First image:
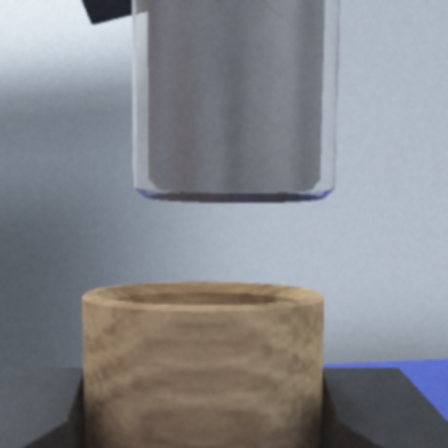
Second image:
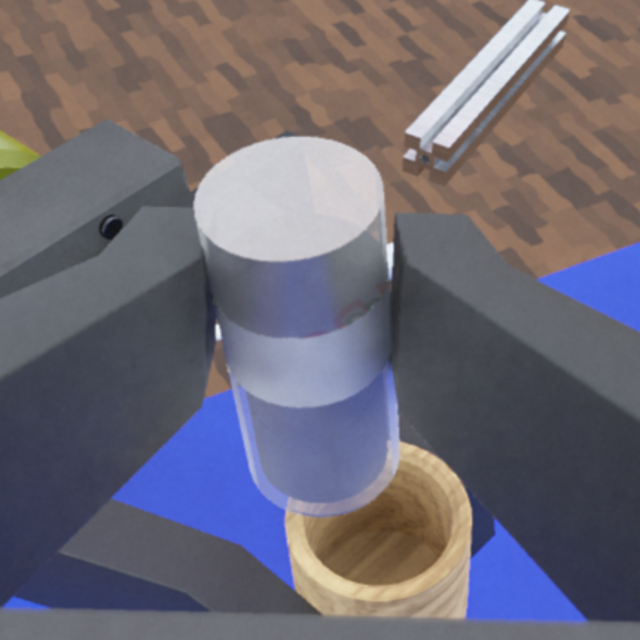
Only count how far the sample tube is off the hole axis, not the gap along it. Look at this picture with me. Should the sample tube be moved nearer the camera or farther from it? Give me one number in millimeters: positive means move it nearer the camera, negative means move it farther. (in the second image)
+3 mm
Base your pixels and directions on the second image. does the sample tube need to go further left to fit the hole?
no
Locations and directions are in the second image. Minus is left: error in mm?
-7 mm
